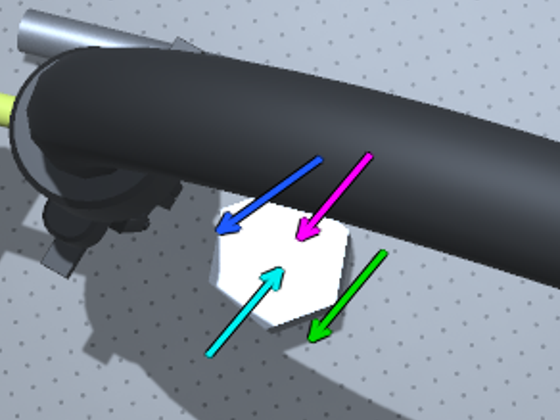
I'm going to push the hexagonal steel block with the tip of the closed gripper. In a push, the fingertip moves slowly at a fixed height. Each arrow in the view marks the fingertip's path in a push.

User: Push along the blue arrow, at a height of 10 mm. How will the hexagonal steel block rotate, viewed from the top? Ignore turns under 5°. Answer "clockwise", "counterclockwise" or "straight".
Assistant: counterclockwise
